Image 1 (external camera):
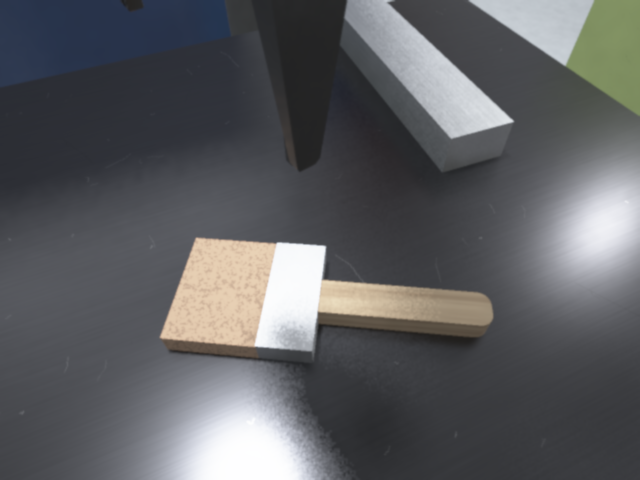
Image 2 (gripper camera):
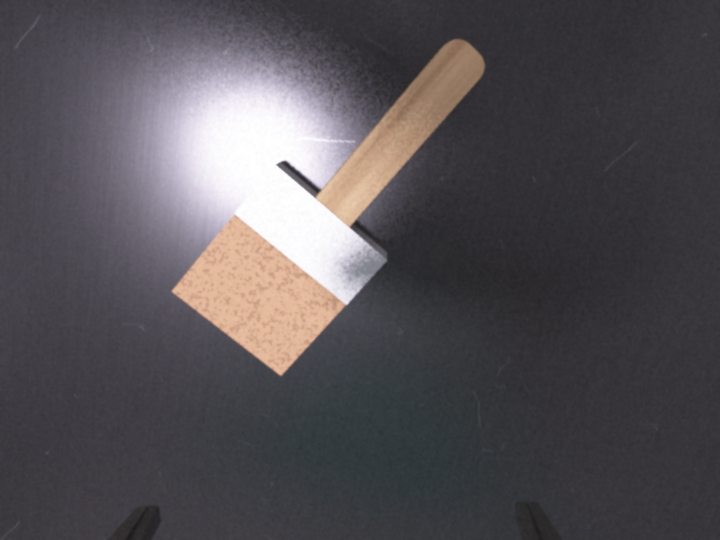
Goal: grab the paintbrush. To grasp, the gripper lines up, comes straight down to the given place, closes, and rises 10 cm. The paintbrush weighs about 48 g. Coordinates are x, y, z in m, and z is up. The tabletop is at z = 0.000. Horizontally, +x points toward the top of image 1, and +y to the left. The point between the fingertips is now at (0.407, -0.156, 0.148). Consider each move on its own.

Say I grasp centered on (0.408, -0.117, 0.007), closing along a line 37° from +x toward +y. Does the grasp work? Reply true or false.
false

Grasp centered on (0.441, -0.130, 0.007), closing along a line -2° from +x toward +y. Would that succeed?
Yes

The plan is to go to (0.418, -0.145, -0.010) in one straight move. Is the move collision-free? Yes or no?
No

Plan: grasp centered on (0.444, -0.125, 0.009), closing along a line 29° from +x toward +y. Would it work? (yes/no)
no

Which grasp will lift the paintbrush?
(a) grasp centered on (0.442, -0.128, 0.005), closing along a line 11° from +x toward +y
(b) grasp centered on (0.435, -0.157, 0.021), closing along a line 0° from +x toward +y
(a)

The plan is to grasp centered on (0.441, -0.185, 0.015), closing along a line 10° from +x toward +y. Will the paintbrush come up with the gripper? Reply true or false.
false
